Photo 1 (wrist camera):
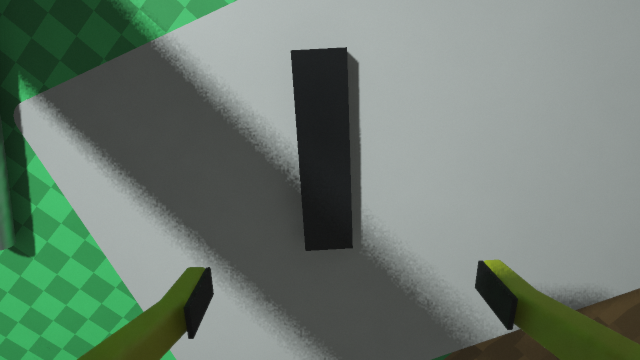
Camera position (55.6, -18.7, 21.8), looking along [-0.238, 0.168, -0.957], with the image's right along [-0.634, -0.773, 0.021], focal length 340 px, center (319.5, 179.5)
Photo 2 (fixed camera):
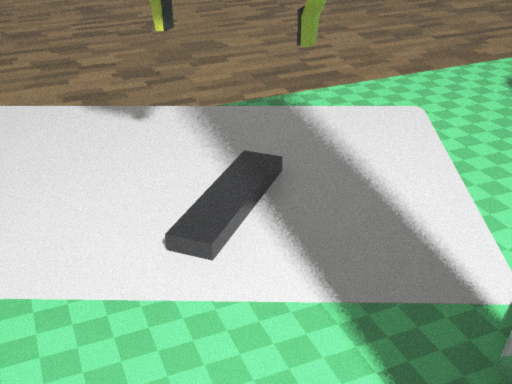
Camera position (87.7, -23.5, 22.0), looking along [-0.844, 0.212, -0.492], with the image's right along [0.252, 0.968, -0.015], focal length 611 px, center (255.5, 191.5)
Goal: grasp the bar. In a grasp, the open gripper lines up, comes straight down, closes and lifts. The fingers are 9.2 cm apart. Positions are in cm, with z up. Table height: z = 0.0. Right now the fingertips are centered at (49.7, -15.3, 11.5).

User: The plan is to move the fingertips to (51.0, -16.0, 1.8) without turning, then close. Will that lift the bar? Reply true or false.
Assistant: false

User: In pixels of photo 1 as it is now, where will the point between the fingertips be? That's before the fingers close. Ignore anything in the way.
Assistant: (325, 167)

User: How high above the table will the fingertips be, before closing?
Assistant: 1.8 cm

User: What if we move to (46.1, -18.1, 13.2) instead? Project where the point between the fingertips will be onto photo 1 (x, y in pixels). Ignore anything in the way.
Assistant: (490, 336)

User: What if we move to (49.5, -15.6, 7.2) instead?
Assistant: (344, 225)

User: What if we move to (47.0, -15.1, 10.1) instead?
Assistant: (377, 305)

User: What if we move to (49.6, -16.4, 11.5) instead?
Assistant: (372, 261)

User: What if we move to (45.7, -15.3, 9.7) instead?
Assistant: (398, 315)

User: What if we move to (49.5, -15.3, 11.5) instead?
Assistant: (347, 280)

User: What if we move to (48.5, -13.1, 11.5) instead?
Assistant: (318, 332)
